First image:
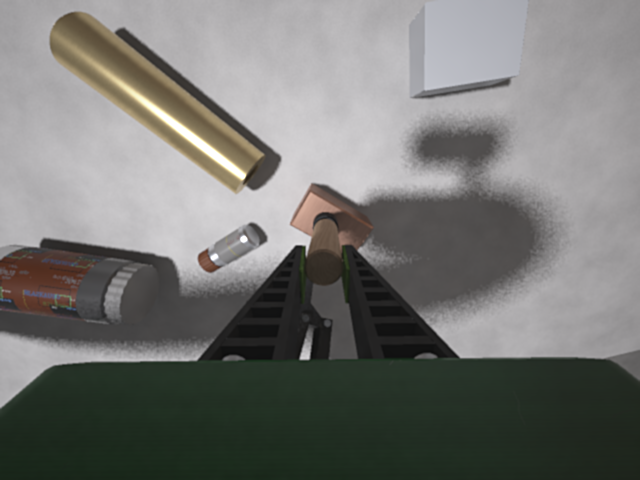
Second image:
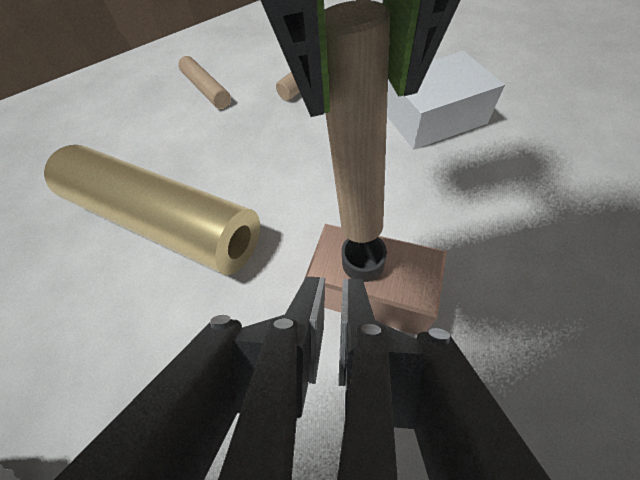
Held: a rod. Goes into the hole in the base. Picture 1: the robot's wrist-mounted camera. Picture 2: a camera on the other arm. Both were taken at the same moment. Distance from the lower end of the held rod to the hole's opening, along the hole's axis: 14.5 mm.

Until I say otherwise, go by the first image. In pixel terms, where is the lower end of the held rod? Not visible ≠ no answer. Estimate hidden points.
(325, 230)
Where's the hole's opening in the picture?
(325, 228)
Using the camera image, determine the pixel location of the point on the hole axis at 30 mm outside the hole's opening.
(326, 243)
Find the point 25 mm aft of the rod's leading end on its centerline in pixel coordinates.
(325, 239)
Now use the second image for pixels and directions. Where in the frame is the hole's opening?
(363, 251)
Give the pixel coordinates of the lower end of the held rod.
(362, 227)
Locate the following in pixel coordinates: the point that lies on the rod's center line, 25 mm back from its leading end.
(359, 181)
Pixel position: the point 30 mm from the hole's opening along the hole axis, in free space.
(366, 210)
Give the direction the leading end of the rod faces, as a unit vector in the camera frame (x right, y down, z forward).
[0.14, 0.59, 0.79]
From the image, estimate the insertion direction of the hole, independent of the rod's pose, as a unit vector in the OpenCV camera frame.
[0.09, 0.51, 0.86]
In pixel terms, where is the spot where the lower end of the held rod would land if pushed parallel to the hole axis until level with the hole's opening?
(361, 244)
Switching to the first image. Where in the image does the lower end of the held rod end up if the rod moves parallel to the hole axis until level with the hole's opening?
(325, 224)
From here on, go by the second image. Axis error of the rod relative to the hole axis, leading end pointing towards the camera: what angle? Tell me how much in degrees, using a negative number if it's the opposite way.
6
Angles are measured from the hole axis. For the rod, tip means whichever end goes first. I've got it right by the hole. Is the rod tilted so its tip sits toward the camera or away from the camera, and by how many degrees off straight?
Tip toward the camera, 6°
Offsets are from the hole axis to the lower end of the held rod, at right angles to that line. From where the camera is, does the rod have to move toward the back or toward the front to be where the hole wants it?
front
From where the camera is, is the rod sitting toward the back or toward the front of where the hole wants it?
back
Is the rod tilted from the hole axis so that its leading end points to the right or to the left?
Right
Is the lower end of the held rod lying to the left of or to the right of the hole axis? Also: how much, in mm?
1 mm left
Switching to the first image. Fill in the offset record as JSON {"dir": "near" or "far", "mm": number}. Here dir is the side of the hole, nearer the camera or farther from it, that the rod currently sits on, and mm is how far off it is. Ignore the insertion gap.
{"dir": "near", "mm": 3}
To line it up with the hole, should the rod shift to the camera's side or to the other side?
the other side
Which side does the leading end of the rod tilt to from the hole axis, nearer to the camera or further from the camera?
Further
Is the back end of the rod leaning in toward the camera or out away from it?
toward
